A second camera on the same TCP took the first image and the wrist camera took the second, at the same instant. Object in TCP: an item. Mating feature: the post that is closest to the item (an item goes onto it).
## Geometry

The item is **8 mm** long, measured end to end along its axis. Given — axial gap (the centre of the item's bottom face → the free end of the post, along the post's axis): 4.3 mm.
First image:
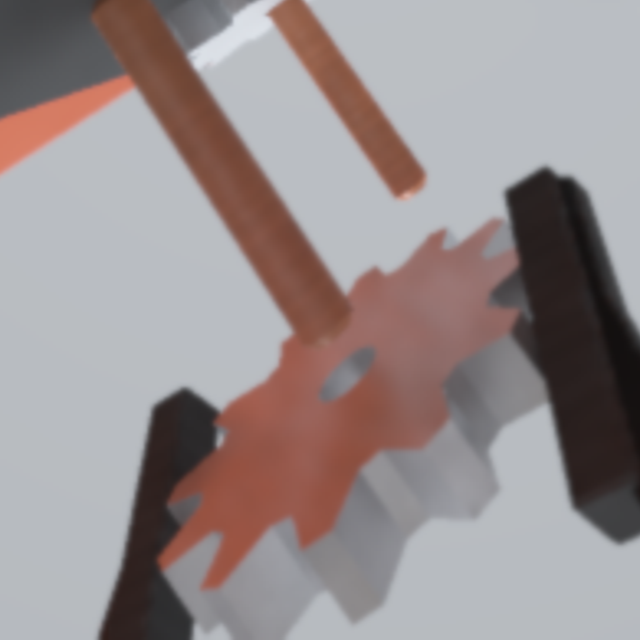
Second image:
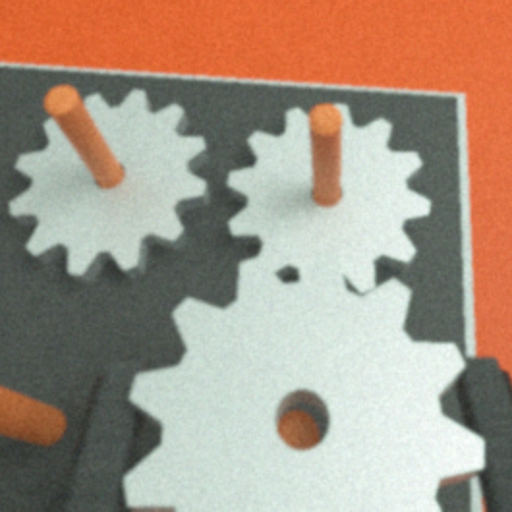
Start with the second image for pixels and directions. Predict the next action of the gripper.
Swing the item's back end 7 degrees toward the bottom of the picture, pivoting on its leading end. Move the item 1.3 mm to the left. Then guide it straight on.
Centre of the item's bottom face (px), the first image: [347, 373]
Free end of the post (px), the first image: [334, 335]
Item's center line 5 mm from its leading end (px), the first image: [372, 408]
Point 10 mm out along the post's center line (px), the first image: [384, 412]
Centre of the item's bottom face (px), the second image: [302, 432]
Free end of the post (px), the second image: [296, 434]
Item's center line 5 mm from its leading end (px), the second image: [302, 423]
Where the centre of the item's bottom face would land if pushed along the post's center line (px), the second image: [303, 434]
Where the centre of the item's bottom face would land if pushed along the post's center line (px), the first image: [326, 340]
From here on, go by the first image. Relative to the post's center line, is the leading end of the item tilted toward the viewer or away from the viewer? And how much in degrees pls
Toward, 7 degrees
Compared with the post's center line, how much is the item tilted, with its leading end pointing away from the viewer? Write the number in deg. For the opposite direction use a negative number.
-7
